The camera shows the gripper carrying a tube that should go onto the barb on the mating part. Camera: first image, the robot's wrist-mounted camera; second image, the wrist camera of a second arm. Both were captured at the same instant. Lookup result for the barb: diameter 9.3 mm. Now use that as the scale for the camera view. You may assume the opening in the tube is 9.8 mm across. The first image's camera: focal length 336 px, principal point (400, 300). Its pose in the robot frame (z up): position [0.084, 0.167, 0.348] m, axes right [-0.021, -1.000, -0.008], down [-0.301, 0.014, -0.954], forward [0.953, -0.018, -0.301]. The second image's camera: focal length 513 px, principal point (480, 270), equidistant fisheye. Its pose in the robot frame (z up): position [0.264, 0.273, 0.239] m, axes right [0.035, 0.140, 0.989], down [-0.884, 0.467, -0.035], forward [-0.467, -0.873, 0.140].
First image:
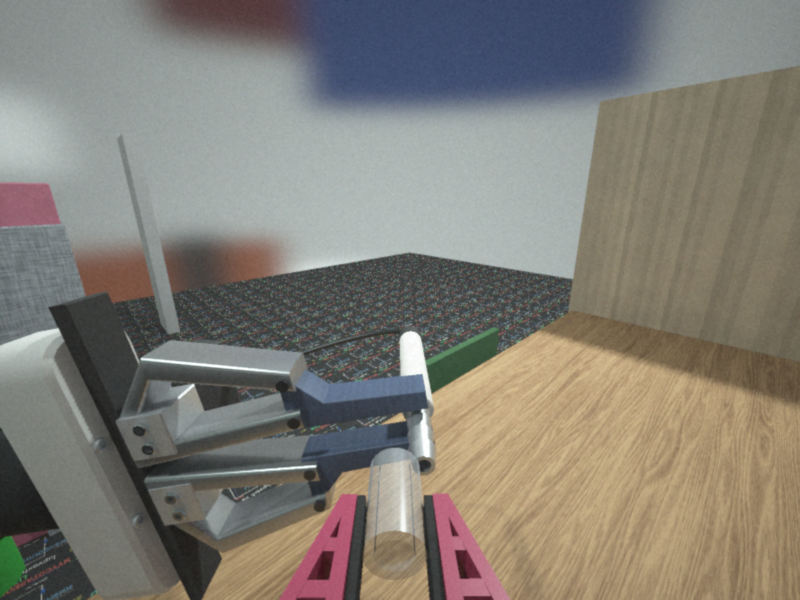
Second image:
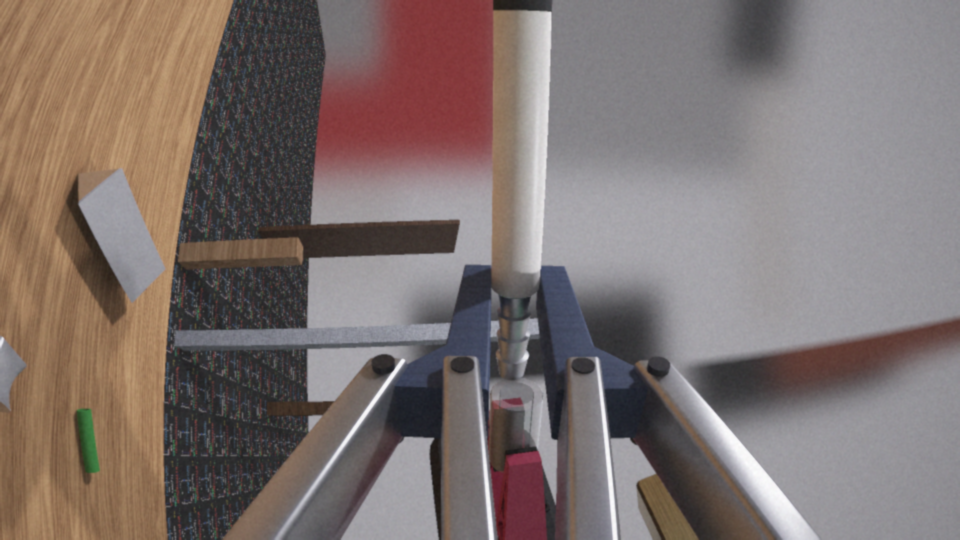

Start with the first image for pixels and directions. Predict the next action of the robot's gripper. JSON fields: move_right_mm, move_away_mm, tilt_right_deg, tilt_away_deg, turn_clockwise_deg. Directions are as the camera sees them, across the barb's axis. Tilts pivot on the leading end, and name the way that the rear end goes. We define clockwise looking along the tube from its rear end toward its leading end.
{"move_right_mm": 9.0, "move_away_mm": 0.3, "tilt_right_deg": 0, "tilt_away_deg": 0, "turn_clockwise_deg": 0}

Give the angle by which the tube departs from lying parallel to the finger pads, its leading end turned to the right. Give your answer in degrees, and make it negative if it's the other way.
0
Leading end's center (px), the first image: (394, 467)
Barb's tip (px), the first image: (423, 466)
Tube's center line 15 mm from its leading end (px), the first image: (394, 510)
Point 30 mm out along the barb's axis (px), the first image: (434, 565)
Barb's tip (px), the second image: (511, 372)
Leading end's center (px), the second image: (516, 393)
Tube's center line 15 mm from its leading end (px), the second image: (514, 430)
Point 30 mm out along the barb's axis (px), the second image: (507, 441)
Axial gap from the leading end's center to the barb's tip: 0.4 mm
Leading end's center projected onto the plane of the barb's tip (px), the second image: (516, 392)
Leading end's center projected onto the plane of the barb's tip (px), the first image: (394, 466)
